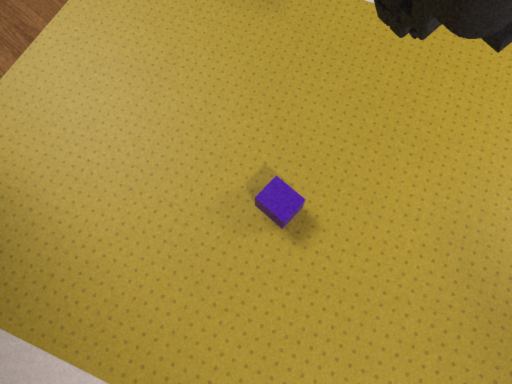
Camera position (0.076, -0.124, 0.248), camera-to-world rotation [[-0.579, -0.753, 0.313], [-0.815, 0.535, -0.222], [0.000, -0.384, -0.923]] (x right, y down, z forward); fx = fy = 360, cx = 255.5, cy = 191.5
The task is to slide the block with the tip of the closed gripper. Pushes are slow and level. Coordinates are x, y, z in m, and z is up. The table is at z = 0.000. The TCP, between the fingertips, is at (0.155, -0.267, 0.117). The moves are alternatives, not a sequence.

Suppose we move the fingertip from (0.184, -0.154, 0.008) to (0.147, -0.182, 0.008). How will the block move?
It slides, and turns counterclockwise by about 20° (seen from above).

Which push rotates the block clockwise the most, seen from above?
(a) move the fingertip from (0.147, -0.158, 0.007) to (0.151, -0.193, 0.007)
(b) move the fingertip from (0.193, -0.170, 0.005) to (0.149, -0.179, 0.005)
(a)

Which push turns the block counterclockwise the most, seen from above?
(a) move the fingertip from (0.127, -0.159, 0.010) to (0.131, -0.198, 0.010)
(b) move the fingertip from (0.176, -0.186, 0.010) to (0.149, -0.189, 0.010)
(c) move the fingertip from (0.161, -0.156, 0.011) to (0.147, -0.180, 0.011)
(a)

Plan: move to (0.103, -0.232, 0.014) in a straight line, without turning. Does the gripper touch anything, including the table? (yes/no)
no

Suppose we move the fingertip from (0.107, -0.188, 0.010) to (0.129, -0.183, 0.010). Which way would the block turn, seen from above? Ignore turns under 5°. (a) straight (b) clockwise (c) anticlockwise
b

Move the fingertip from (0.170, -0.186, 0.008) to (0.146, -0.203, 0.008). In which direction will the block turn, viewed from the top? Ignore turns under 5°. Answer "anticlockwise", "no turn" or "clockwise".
clockwise

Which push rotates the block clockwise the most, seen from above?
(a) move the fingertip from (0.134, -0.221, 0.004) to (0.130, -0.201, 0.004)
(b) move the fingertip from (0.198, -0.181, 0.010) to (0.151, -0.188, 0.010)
(a)
